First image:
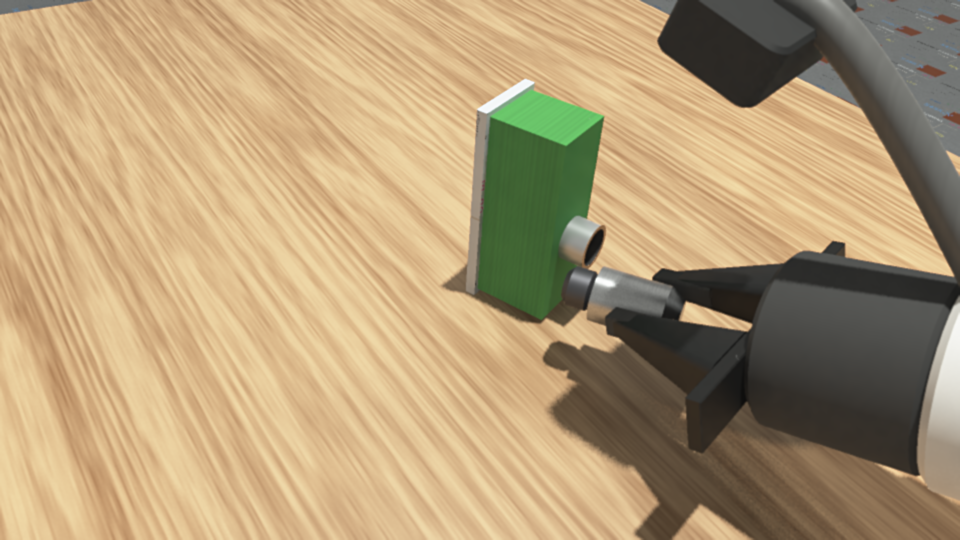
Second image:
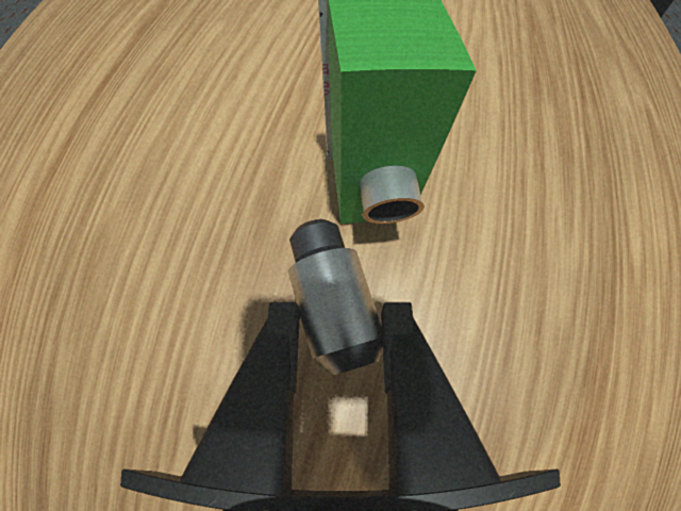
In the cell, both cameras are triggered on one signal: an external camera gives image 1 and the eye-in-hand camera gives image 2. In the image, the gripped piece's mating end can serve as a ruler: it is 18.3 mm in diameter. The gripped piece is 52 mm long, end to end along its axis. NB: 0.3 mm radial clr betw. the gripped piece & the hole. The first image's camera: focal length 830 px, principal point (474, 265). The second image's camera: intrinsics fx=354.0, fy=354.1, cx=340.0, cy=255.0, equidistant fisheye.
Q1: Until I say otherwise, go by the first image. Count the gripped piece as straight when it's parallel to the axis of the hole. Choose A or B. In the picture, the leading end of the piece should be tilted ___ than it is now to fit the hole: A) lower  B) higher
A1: B
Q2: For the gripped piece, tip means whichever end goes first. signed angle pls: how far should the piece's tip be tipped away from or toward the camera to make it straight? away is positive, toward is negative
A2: +8°
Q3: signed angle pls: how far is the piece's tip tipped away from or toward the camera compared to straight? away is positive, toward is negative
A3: -8°
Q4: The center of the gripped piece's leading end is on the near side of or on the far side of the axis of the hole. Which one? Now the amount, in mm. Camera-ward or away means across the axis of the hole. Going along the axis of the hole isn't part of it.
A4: 22.1 mm to the near side
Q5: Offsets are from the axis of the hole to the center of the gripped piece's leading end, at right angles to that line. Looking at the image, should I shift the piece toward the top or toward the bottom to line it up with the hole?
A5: Shift it toward the top of the image.
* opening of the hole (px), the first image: (594, 247)
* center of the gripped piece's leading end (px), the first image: (566, 283)
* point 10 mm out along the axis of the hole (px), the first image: (613, 255)
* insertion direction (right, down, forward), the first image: [-0.82, -0.39, 0.42]
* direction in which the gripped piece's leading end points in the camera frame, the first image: [-0.91, -0.29, 0.30]
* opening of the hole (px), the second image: (393, 211)
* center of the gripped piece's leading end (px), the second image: (312, 227)
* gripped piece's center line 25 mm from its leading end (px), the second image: (331, 292)
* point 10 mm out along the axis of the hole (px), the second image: (397, 237)
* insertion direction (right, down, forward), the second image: [-0.11, -0.95, 0.28]
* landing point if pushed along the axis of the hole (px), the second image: (311, 221)
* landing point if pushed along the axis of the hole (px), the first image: (561, 281)
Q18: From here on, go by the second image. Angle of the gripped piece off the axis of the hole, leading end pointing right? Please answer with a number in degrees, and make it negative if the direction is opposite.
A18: -11
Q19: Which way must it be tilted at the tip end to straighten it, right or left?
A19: right
